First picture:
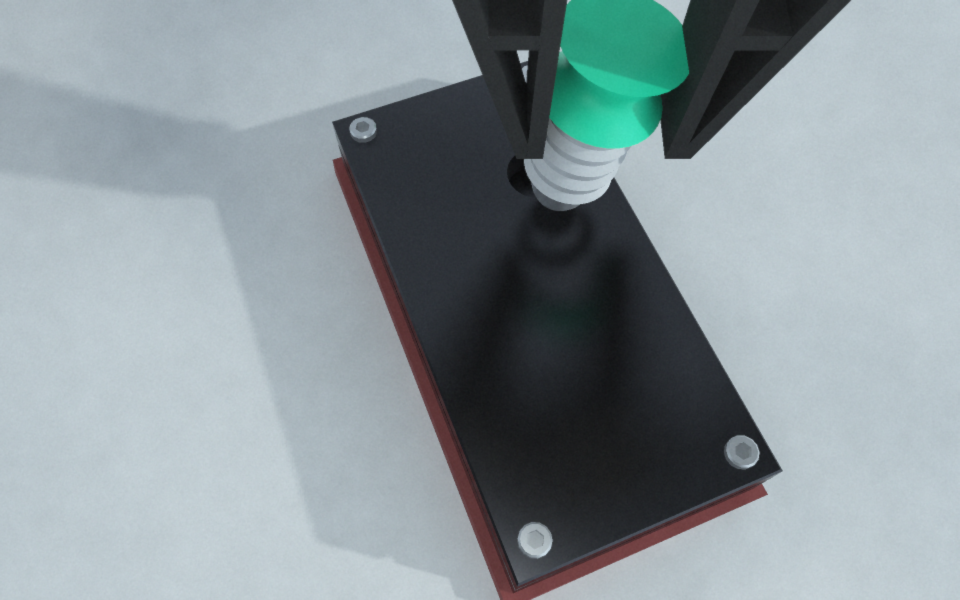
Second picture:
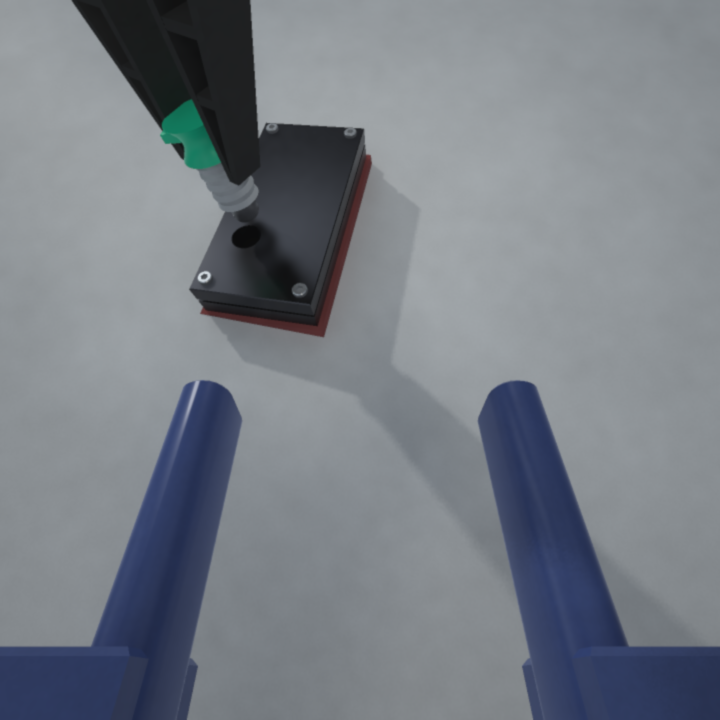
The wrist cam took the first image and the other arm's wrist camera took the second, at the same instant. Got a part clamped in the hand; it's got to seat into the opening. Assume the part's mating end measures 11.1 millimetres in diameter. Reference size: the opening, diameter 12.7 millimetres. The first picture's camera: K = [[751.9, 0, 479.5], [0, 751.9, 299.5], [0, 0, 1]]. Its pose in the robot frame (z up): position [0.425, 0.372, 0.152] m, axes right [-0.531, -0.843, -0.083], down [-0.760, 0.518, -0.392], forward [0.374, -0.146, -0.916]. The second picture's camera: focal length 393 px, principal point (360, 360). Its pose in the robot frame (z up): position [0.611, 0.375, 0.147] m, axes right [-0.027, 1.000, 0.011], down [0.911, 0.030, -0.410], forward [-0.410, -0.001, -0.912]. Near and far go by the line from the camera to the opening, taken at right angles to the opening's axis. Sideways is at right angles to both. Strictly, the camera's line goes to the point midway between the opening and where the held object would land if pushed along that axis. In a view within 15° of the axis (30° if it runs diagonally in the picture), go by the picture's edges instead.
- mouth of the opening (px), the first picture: (537, 172)
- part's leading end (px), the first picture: (556, 190)
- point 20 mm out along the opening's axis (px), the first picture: (545, 109)
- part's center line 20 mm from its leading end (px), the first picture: (585, 128)
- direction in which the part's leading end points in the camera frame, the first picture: [-0.16, 0.42, 0.89]
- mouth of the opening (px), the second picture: (246, 236)
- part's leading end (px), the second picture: (248, 214)
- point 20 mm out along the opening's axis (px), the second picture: (227, 198)
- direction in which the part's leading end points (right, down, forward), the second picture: [0.21, 0.49, 0.84]
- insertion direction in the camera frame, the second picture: [0.08, 0.43, 0.90]
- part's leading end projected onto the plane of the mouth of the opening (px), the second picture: (251, 222)
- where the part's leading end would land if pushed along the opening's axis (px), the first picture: (554, 202)

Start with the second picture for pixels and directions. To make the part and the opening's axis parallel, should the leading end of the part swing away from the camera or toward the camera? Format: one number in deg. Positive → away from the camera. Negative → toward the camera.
8

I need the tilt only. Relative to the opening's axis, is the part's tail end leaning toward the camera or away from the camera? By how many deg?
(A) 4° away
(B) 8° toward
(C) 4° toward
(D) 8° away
D

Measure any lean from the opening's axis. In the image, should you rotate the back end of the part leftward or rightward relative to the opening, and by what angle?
Rightward, 5°

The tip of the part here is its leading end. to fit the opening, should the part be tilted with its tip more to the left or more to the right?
left

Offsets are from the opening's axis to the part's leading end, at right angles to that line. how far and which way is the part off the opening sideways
4.6 mm right

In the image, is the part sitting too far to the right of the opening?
Yes

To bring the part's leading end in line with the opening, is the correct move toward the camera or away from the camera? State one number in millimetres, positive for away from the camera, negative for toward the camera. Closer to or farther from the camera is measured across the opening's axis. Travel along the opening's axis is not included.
-6.7

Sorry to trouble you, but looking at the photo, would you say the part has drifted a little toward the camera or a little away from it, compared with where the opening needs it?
away
